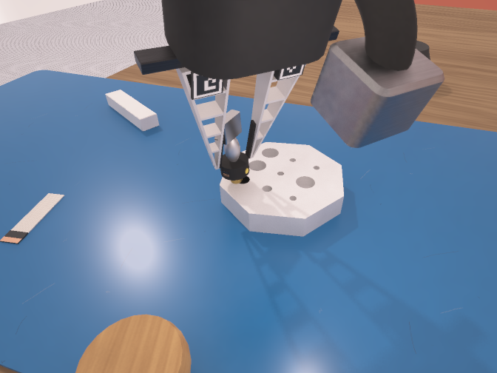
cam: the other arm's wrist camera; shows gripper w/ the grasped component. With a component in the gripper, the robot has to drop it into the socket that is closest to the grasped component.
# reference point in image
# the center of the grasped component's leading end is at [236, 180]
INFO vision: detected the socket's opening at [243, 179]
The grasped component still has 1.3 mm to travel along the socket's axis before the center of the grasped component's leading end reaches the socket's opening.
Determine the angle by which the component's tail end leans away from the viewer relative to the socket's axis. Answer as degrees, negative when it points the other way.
-2
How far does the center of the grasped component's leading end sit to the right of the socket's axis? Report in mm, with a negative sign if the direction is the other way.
-5.1
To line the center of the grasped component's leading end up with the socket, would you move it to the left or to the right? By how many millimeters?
right, 5.1 mm
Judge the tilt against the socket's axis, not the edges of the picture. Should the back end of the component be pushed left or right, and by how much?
Right, 3°
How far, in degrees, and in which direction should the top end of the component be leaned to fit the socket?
3° to the right
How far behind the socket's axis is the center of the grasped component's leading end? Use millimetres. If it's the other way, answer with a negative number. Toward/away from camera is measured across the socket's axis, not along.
-1.8
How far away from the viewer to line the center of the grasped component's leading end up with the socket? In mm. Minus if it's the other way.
1.8
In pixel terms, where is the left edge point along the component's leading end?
[230, 180]
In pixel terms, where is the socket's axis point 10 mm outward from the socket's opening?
[242, 169]
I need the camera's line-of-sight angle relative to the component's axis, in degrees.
50°
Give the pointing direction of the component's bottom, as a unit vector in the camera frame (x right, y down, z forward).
[0.04, 0.76, 0.65]
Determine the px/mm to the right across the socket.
1.3
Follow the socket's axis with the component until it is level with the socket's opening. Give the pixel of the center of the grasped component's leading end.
[236, 181]
